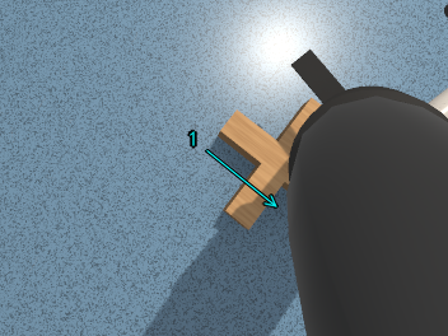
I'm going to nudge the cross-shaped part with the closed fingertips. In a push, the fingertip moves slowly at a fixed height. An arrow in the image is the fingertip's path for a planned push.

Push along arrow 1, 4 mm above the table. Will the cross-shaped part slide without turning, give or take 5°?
No
